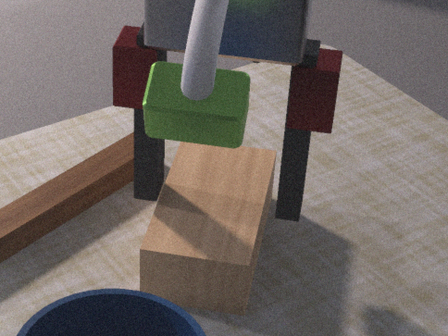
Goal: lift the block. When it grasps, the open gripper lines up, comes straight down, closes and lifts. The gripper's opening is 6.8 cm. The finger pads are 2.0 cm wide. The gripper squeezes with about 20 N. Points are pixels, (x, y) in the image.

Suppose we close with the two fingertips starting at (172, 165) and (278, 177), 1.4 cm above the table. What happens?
It's held firmly, and lifts cleanly.
